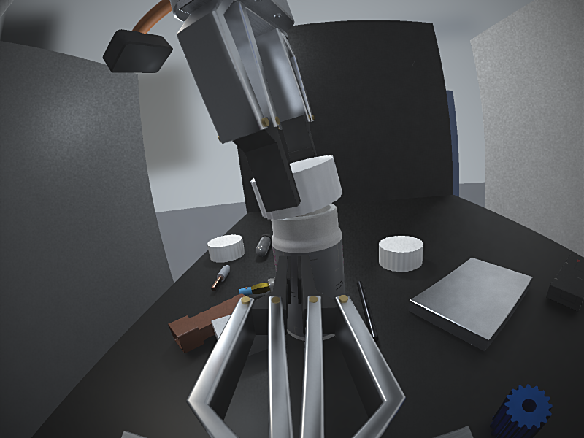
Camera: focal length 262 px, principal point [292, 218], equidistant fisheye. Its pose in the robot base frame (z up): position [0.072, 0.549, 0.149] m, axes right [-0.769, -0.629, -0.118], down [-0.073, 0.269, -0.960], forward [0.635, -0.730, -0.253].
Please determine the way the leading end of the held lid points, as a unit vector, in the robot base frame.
[-0.10, -0.16, -0.98]
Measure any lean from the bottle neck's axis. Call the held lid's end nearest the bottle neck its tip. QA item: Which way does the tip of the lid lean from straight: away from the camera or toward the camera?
The tip leans 4° away from the camera.
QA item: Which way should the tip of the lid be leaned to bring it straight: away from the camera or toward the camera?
The tip should be leaned 4° toward the camera.
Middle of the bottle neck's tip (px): [303, 209]
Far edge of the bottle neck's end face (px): [302, 203]
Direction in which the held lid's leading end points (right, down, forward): [0.29, 0.91, 0.30]
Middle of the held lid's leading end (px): [301, 202]
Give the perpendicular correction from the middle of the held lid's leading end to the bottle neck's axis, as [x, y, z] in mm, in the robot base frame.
[9.2, -12.5, 0.0]
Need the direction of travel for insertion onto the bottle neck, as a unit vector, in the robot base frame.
[0.00, 0.00, -1.00]
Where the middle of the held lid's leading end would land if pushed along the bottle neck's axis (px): [303, 214]
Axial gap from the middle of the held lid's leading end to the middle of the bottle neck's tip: 8.6 mm
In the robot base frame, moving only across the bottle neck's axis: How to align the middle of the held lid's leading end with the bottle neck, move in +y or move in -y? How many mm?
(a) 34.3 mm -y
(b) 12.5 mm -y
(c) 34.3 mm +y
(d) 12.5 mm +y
b
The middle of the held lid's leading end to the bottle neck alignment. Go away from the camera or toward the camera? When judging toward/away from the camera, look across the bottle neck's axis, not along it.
Away
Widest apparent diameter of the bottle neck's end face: 64 px
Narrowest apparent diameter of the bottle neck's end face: 14 px
